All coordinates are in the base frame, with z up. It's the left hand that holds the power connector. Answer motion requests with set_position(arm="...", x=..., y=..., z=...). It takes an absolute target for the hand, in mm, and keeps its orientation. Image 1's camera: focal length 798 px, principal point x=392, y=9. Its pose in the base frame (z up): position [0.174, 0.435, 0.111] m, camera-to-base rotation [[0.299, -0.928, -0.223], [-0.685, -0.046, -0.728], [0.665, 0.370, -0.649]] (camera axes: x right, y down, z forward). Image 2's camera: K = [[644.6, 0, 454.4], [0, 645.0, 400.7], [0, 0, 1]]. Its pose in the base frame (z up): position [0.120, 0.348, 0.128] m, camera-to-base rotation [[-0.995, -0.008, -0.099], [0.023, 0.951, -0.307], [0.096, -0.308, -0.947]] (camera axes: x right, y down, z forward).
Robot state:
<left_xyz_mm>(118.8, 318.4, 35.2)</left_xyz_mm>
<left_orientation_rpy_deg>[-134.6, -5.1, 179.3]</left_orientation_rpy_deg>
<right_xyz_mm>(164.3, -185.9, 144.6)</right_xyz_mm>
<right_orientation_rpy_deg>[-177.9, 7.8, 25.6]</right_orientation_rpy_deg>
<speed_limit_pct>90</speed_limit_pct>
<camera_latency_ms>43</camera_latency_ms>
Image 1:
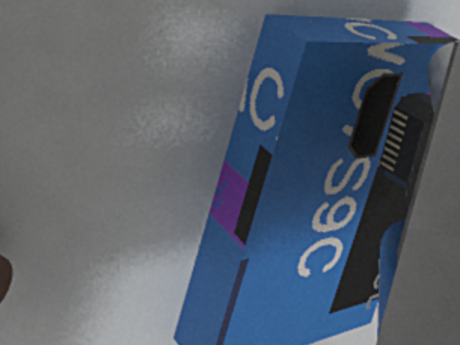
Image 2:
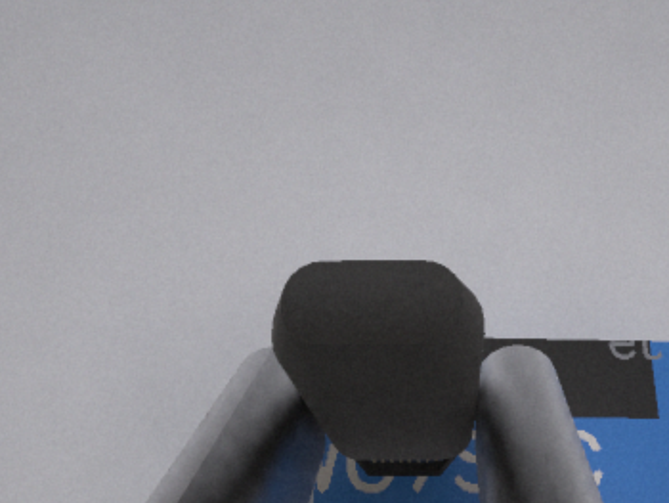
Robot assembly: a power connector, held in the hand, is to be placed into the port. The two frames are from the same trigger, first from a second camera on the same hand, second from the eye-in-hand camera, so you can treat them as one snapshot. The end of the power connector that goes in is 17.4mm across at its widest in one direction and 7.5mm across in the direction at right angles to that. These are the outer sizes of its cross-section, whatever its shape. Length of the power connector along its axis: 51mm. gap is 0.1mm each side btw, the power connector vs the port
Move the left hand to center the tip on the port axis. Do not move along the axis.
set_position(arm="left", x=118.8, y=318.3, z=35.2)

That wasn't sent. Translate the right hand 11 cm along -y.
set_position(arm="right", x=164.3, y=-295.9, z=144.6)
